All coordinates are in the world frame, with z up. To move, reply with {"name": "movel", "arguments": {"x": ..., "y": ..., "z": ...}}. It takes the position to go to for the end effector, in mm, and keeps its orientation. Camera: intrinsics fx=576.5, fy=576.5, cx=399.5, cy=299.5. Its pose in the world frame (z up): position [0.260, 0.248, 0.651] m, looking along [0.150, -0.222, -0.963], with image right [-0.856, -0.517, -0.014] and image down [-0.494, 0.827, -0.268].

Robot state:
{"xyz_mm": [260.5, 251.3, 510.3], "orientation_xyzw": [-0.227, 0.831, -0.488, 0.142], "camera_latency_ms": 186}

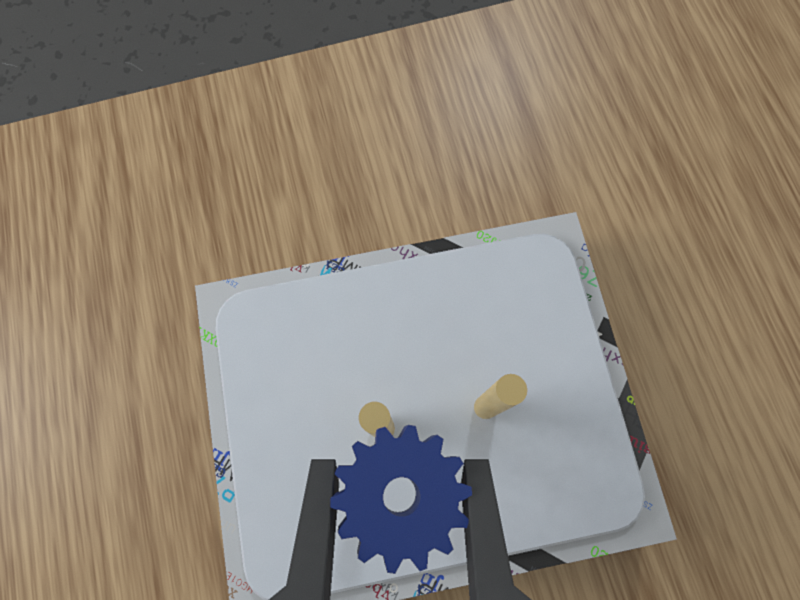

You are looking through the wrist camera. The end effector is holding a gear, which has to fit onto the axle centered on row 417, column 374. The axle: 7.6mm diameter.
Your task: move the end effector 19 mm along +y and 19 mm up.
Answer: {"name": "movel", "arguments": {"x": 260.5, "y": 270.3, "z": 529.3}}

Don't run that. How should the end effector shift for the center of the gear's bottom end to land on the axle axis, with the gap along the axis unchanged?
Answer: {"name": "movel", "arguments": {"x": 274.3, "y": 239.5, "z": 510.3}}

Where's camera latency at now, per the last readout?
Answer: 186 ms
